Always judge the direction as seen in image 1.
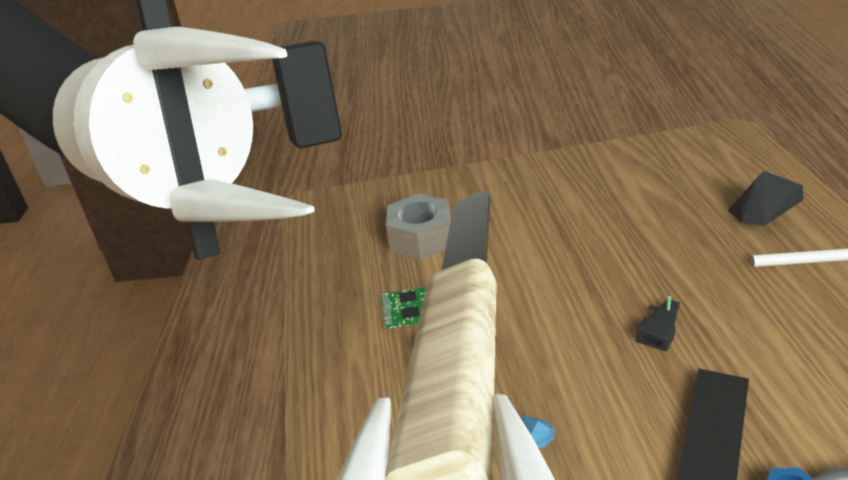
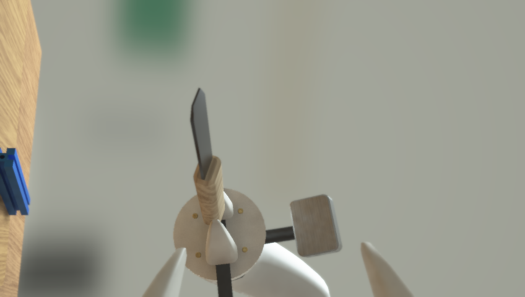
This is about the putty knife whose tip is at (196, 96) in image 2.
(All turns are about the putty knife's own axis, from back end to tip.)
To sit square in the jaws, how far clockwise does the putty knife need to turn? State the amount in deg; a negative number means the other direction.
23
